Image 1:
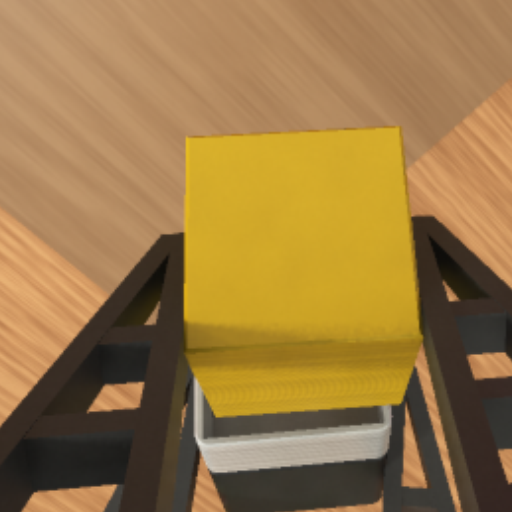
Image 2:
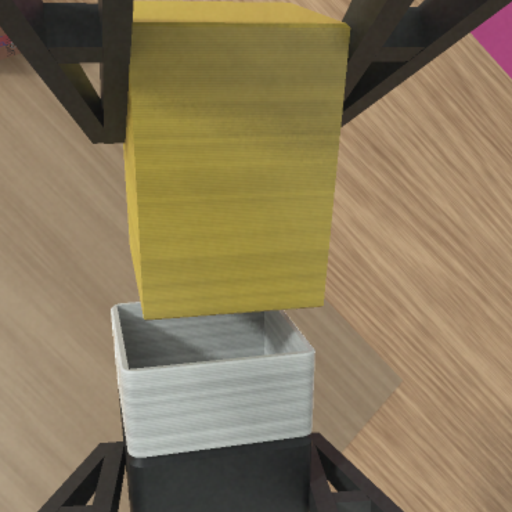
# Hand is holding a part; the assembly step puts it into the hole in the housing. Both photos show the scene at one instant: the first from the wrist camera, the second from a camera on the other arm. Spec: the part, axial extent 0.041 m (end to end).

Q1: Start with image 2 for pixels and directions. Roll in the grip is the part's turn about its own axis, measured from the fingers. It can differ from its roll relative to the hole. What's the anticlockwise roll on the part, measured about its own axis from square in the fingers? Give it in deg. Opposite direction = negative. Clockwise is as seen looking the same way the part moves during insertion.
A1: -1
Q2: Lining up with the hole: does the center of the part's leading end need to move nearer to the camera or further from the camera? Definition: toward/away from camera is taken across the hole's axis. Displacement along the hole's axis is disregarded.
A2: nearer
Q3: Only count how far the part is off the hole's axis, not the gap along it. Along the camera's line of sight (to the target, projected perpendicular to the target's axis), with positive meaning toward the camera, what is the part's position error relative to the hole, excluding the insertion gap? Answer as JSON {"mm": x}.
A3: {"mm": -1}
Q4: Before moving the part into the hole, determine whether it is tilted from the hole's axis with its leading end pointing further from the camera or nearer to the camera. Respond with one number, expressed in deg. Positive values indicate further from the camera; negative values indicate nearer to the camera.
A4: 7
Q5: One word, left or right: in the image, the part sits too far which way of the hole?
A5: right
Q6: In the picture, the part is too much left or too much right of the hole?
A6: Too much right
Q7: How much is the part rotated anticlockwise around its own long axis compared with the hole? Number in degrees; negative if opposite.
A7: -1
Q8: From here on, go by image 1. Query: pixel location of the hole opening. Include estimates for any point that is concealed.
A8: (289, 343)
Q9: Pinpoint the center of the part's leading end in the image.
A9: (304, 320)
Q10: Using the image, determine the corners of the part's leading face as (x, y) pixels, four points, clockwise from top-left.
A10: (218, 244), (382, 234), (397, 401), (219, 414)
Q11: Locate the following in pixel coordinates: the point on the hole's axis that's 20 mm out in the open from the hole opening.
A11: (283, 293)
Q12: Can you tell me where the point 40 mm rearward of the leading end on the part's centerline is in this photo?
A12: (299, 232)
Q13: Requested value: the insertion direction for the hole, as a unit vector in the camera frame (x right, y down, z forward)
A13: [-0.02, 0.58, 0.81]
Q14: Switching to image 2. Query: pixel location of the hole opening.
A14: (205, 325)
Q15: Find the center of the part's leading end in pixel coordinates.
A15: (219, 276)
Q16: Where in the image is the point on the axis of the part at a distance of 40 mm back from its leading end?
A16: (221, 15)
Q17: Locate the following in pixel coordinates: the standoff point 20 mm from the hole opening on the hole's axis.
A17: (201, 211)
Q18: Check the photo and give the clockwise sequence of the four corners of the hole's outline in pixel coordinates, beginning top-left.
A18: (116, 305), (264, 292), (309, 350), (128, 369)
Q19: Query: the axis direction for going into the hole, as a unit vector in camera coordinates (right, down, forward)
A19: [0.01, 0.91, 0.42]
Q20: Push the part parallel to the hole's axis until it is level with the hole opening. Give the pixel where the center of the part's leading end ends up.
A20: (220, 324)
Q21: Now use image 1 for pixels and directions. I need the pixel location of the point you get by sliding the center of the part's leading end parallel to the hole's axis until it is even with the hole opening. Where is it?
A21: (306, 341)
